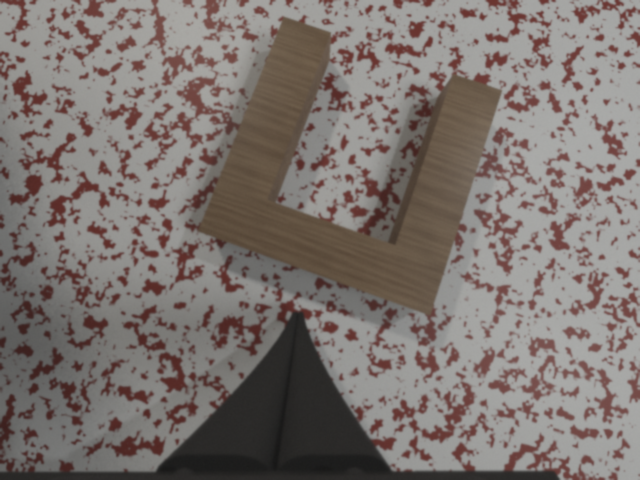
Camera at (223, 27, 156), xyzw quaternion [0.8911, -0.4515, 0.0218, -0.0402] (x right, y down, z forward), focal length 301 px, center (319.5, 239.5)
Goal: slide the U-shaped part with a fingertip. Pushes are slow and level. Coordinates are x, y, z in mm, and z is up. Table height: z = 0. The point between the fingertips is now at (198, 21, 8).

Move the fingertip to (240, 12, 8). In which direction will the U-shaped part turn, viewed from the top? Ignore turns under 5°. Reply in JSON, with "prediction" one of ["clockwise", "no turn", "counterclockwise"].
{"prediction": "counterclockwise"}

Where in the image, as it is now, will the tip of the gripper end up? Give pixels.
(363, 258)
